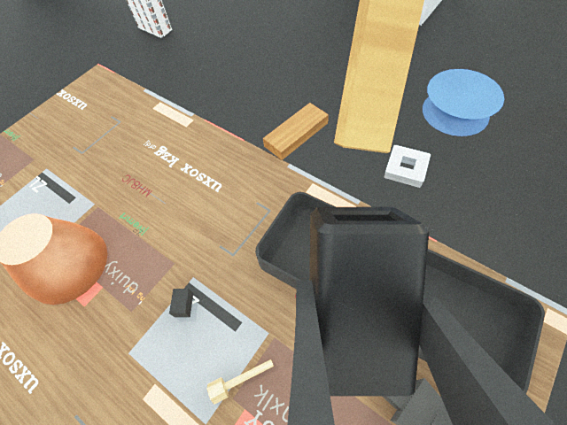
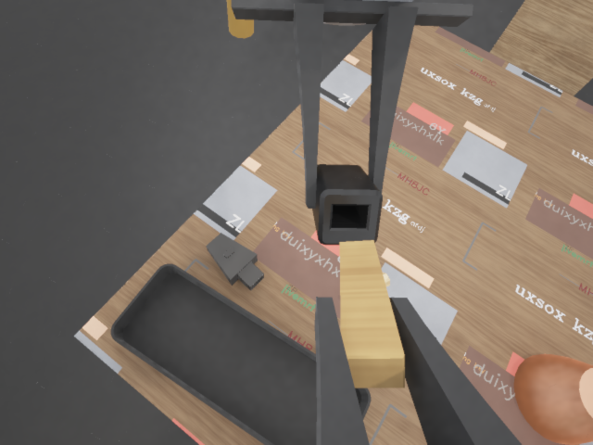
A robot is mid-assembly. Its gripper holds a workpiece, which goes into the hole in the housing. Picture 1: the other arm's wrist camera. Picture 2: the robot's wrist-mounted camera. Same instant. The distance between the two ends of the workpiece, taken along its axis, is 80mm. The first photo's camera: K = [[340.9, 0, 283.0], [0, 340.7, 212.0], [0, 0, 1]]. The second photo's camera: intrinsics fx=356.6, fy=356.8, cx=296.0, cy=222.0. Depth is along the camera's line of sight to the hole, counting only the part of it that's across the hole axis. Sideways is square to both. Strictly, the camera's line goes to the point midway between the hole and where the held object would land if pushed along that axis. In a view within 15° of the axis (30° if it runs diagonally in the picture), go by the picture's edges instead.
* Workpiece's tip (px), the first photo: [360, 148]
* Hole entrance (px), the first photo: [365, 215]
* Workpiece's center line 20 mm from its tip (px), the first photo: [374, 83]
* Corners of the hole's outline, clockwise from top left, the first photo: [333, 211], [388, 211], [401, 219], [339, 219]
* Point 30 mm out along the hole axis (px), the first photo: [370, 115]
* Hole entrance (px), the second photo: [350, 217]
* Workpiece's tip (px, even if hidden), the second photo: [357, 250]
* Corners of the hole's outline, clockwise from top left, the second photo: [333, 205], [369, 206], [366, 229], [331, 228]
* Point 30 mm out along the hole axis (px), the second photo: [361, 244]
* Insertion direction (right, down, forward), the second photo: [-0.03, -0.39, 0.92]
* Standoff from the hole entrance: 20.3 mm
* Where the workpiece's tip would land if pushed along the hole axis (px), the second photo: [349, 232]
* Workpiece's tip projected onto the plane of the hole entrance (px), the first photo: [357, 210]
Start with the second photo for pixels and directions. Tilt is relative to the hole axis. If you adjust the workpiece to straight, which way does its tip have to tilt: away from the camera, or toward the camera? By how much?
Toward the camera, 8 degrees
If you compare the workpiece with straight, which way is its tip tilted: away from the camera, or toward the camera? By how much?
Away from the camera, 8 degrees
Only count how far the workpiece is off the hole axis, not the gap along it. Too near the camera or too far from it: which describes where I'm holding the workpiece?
Too far from it.
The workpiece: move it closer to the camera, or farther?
Closer
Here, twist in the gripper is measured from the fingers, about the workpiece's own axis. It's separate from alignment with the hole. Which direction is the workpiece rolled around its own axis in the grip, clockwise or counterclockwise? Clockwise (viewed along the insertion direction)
Counterclockwise
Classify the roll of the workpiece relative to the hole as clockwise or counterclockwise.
Counterclockwise
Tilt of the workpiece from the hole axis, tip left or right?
Right
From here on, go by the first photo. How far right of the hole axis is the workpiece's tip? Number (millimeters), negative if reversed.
-2.4
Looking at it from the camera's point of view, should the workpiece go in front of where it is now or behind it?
front
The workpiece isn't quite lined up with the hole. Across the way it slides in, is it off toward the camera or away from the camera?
away
